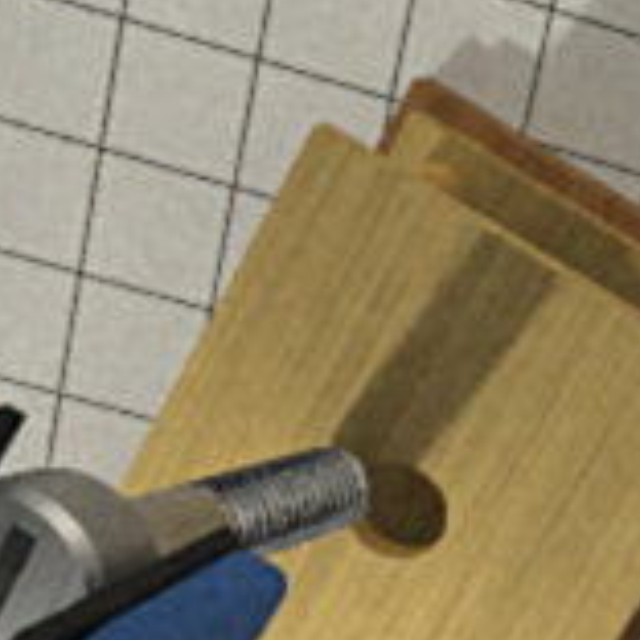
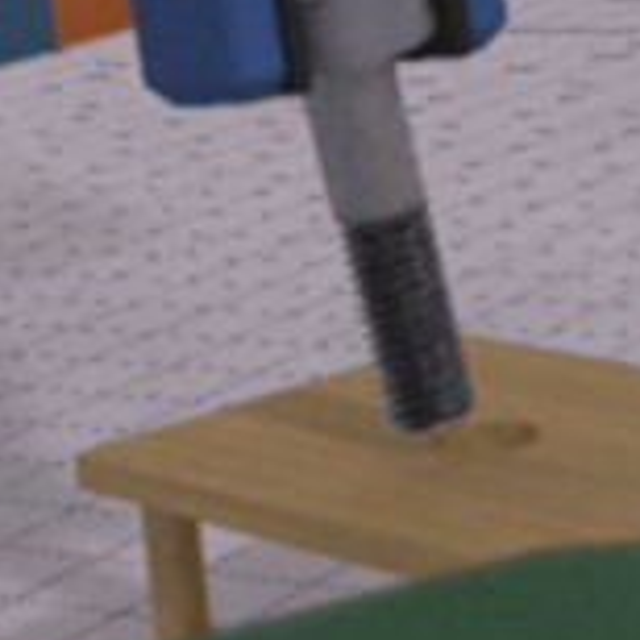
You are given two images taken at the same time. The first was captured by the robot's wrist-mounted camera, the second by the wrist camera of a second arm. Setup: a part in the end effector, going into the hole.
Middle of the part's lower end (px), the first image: (330, 488)
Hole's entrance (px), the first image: (396, 511)
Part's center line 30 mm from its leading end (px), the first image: (86, 565)
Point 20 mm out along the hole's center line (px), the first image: (299, 586)
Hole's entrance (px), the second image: (485, 437)
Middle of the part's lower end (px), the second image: (431, 417)
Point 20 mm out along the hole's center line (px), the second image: (465, 203)
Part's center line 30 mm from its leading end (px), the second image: (346, 74)
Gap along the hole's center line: 0.0031 m
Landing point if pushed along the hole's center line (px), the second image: (435, 453)
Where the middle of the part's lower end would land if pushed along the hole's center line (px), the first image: (344, 478)

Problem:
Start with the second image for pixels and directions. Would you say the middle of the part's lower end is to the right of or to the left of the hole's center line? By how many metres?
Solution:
Left, 0.0043 m

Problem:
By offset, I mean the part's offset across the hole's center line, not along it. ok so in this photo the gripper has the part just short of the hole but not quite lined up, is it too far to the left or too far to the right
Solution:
too far to the left

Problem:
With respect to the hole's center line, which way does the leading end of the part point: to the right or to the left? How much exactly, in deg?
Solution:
Right, 8°

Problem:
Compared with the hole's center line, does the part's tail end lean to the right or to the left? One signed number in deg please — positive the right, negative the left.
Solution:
-8

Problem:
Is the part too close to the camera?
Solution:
Yes.

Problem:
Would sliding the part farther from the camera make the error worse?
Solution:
No

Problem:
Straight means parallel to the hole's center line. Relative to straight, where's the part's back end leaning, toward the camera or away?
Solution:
It's leaning toward the camera.
